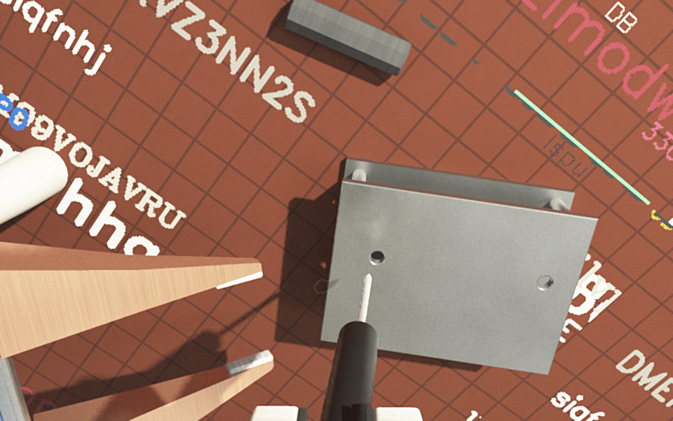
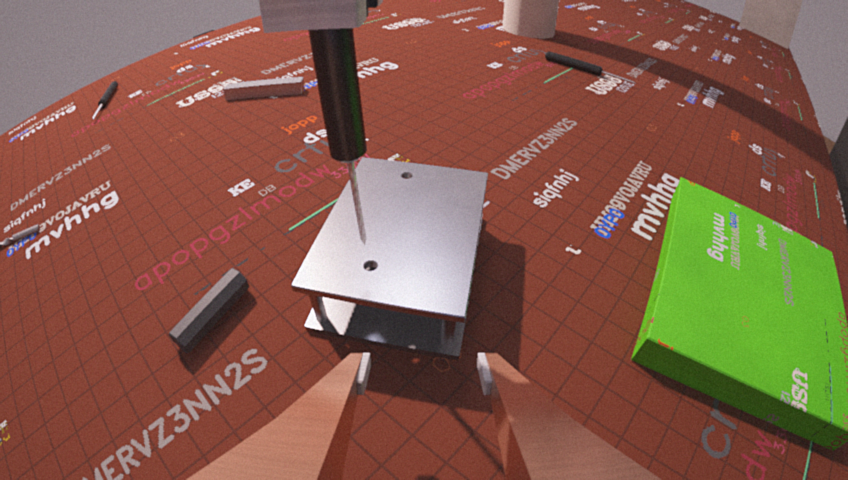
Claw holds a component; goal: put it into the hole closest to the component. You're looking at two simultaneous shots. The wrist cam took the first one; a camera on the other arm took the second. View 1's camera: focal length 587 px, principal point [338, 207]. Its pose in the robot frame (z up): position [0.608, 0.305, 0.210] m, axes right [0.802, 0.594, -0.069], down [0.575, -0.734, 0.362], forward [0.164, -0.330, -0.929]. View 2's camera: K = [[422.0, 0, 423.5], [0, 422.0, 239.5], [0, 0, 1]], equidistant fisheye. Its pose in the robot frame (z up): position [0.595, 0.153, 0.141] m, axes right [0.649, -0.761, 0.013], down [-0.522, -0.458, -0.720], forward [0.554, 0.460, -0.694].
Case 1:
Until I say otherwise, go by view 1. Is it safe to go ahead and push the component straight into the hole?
Not yet. Swing the component's back end 2.9° to the right, pivoting on its tip. Move the component 2.6 mm to the right. Then push it straight in.
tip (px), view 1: [368, 273]
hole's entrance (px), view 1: [377, 257]
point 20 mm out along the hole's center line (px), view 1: [376, 286]
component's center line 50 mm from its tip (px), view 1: [354, 364]
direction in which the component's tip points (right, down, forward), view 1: [0.12, -0.33, 0.94]
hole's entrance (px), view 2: [370, 265]
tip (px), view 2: [364, 244]
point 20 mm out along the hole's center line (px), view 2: [366, 224]
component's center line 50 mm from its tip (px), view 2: [342, 114]
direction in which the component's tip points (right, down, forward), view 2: [0.02, 0.69, 0.73]
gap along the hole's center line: 13.1 mm
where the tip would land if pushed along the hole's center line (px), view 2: [367, 270]
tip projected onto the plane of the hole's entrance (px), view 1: [369, 256]

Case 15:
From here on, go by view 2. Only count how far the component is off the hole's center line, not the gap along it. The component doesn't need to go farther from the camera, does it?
Yes, it does.

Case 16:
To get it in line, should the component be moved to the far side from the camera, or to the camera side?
To the far side from the camera, 2.4 mm.
